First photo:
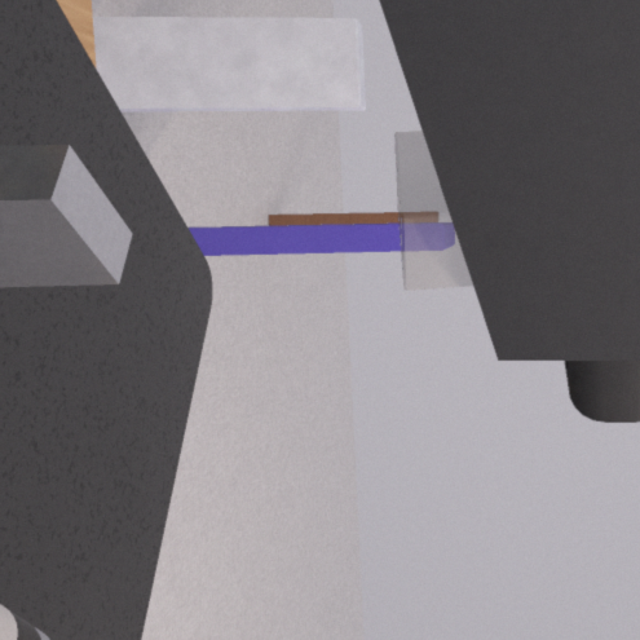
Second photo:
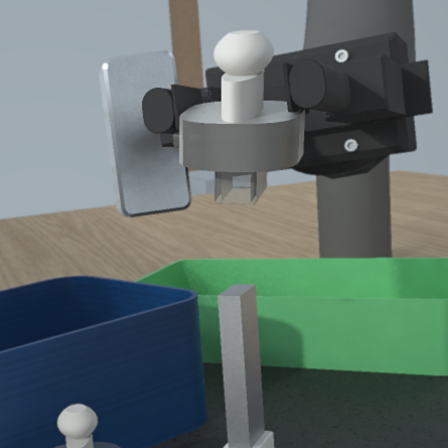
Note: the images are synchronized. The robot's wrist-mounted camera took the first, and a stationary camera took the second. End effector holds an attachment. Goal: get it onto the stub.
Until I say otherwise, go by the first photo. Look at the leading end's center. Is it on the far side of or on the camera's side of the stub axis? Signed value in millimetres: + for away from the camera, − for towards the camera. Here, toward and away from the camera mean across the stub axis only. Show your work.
The first photo: leading end at [399, 216], stub at [95, 218]
The second photo: leading end at [241, 195], stub at [236, 290]
Let g be the gap along the axis, d the offset away from the first photo's camera, and s the offset downward in the first photo
s ≈ 0.4 mm
In the first photo it looks 33.1 mm out along the axis: 0.9 g + 0.43 d = 33.1
In the second photo it looks 28.3 mm out along the axis: 0.98 g - 0.2 d - 0.07 s = 28.3
Solving: g = 31.3 mm, d = 11.5 mm
Answer: +11.5

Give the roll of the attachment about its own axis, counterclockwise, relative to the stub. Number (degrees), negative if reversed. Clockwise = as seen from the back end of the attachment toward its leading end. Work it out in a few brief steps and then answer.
Across its leading end, its midline runs from [396, 175] to [402, 258]
Matched to the stub, that would run from [396, 179] to [402, 255]
So it's rolled about 7° counterclockwise
Answer: +7

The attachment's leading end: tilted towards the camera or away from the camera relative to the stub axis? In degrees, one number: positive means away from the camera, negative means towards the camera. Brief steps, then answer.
If it were straight, the attachment would be seen about 82° from end-on
It's seen about 91° from end-on
Its back end leans 91 - 82 = 9° away from the camera, so its leading end points towards the camera
Answer: -9

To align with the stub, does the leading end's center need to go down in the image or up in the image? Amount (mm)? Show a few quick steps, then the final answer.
Leading end at [399, 216], stub at [95, 218]
Gap along the axis ≈ 31.3 mm
Pushed straight on, it lands at [141, 220]
Its miss has a component of 3.4 px down in the image
Scale that way ≈ 8.58 px/mm
Offset = 3.4 / 8.58 = 0.4 mm
Answer: up, 0.4 mm
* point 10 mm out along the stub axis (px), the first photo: [190, 216]
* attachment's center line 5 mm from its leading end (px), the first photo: [439, 214]
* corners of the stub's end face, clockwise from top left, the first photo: [69, 144], [132, 233], [119, 284], [51, 199]
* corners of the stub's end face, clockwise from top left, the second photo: [217, 295], [233, 284], [255, 284], [240, 295]
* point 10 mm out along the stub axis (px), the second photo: [234, 259]
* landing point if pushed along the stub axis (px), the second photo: [247, 296]
